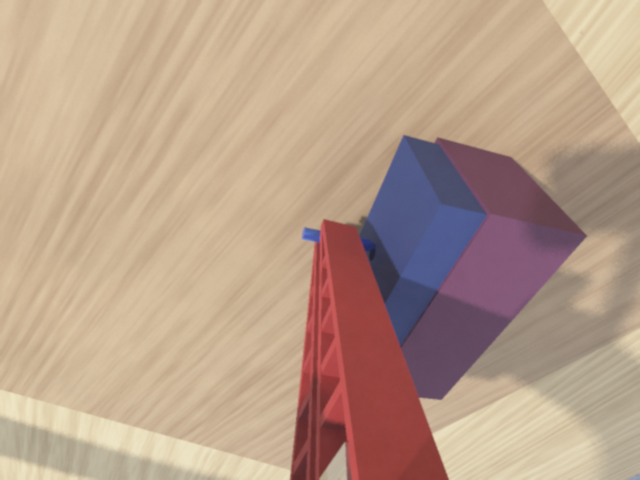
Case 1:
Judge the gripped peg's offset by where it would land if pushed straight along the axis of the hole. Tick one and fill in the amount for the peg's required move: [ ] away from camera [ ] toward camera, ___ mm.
Away from camera, 2.4 mm
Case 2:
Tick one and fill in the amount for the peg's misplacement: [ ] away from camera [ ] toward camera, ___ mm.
Toward camera, 2.4 mm
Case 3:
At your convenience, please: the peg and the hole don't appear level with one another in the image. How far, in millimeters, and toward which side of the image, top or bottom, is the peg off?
Toward the top, 2.8 mm
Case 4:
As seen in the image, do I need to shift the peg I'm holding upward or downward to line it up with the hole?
downward
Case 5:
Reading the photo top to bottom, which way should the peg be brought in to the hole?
Toward the bottom
